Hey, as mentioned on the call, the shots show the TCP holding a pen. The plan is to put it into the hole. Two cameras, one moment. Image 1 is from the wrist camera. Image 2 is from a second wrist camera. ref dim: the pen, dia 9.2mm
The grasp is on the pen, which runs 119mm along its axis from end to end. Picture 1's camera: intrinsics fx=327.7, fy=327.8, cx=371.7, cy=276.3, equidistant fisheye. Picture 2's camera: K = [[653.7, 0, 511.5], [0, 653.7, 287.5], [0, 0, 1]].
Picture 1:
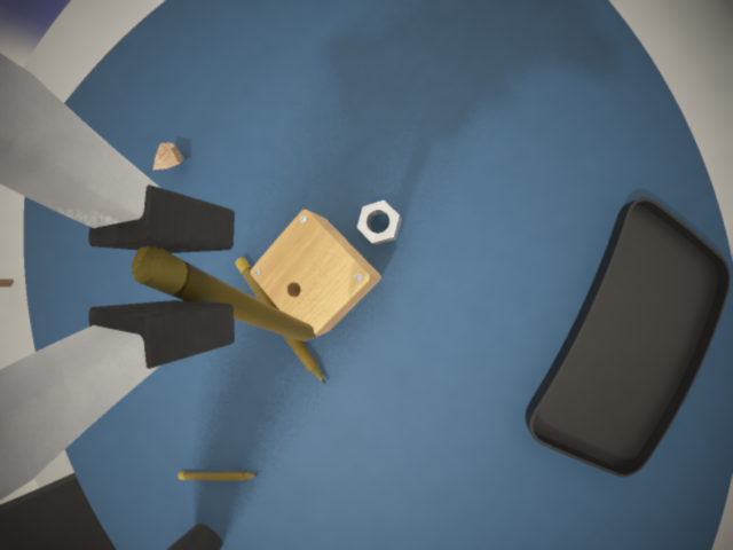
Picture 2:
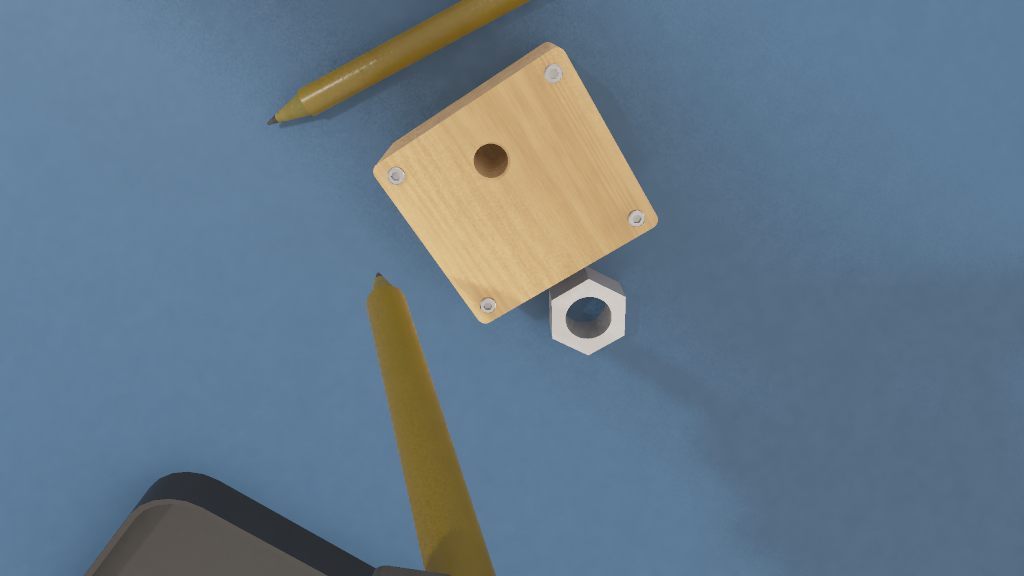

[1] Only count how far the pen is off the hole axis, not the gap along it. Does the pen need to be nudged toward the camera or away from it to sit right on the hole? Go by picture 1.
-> Away from it
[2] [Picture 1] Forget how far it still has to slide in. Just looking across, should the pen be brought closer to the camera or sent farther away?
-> farther away
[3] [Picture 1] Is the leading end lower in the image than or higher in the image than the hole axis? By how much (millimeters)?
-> 29.0 mm lower
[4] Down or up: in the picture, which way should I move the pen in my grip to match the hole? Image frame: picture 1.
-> up
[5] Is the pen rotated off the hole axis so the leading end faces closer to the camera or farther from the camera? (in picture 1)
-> Farther
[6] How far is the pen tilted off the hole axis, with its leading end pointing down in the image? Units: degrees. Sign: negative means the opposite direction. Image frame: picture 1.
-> 16
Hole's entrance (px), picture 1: (293, 290)
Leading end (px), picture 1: (315, 336)
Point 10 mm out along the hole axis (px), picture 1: (286, 290)
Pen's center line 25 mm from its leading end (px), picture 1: (297, 329)
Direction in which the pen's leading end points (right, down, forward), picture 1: [0.16, 0.29, 0.94]
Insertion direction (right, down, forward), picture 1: [0.22, 0.00, 0.97]
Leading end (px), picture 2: (378, 274)
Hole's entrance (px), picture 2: (490, 161)
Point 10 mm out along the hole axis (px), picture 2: (490, 169)
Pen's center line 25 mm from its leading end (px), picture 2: (392, 325)
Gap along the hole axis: 30.3 mm
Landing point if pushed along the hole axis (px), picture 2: (395, 236)
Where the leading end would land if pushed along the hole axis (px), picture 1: (334, 327)
